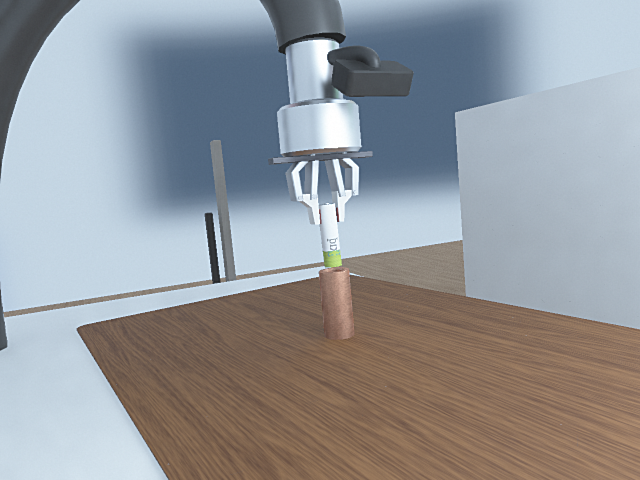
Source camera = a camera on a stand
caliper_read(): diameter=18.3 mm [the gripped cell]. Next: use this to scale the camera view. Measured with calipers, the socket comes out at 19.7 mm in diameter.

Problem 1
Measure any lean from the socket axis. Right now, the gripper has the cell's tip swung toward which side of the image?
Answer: Right
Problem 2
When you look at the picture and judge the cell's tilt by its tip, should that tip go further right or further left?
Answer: The tip should go further left.
